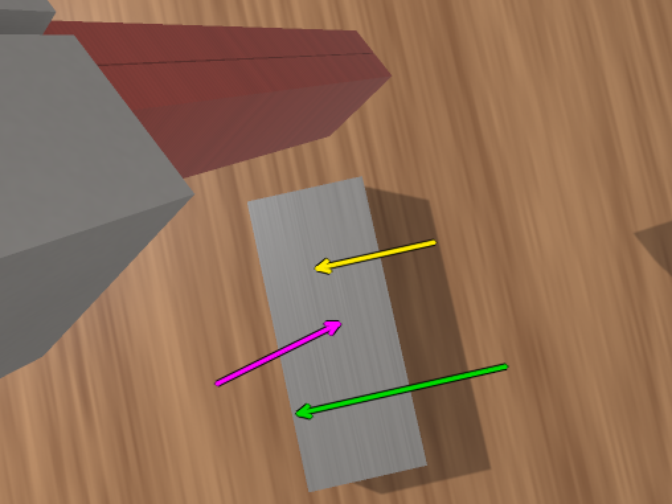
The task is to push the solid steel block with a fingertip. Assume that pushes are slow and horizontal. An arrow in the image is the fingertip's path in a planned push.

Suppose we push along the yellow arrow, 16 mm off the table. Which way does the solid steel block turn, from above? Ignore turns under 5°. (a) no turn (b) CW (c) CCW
c

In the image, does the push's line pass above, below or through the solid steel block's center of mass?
Above it

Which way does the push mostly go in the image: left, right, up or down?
left

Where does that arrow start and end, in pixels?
From [433, 242] to [317, 268]
